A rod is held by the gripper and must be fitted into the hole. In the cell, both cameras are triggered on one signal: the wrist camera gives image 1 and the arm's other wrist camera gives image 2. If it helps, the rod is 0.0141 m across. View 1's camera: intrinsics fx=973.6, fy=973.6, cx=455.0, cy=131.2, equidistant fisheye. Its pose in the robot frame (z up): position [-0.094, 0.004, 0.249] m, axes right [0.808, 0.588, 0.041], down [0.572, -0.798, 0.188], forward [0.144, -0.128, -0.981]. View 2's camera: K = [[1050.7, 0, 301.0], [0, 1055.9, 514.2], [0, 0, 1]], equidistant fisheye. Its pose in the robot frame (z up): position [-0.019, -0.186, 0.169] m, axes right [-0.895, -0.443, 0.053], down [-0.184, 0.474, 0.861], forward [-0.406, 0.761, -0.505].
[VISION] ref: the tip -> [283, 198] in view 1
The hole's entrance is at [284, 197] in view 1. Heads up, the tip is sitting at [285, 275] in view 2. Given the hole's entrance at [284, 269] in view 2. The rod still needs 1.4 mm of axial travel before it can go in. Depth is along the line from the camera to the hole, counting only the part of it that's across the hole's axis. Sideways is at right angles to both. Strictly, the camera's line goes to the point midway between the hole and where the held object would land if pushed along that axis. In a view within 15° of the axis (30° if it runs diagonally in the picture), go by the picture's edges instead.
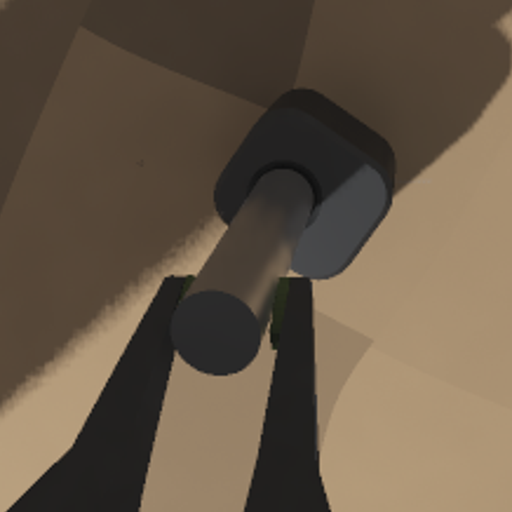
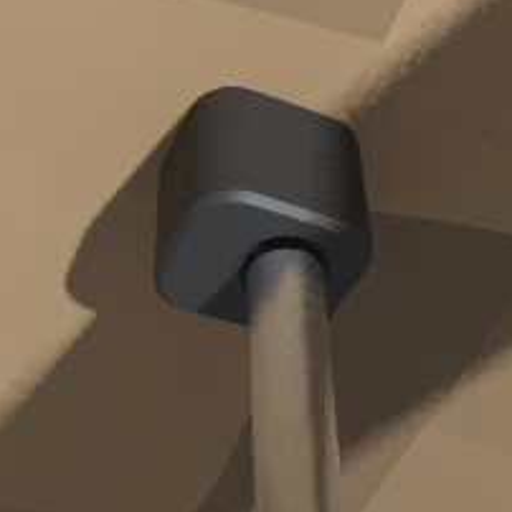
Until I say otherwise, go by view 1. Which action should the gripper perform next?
It's lined up and straight, so push it straight in.
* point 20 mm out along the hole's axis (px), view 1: [272, 221]
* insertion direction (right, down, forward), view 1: [-0.04, -0.19, 0.98]
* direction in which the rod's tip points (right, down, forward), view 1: [-0.04, -0.19, 0.98]
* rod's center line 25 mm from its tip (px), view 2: [291, 381]
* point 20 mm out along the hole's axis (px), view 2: [288, 352]
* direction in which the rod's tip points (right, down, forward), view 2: [-0.05, -0.86, 0.51]
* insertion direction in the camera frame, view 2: [-0.05, -0.86, 0.51]
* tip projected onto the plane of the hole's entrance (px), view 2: [284, 270]
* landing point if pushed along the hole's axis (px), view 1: [283, 197]
